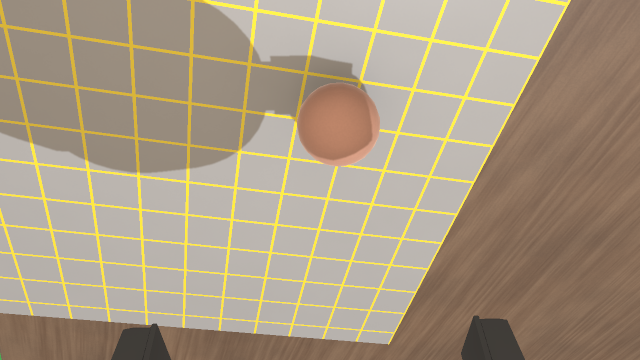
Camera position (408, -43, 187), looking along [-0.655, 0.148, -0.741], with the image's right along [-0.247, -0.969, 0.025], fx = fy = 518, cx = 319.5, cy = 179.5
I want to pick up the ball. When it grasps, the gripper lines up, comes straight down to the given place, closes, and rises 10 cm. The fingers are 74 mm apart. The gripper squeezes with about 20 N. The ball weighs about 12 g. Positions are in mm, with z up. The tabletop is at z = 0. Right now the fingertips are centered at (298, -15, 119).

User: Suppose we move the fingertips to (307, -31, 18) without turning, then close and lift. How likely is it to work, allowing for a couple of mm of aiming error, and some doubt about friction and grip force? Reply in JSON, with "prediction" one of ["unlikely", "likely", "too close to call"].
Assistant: {"prediction": "unlikely"}

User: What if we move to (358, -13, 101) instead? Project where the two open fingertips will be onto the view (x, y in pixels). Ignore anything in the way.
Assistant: (36, 102) and (416, 95)

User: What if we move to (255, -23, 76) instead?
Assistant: (260, 291) and (467, 286)
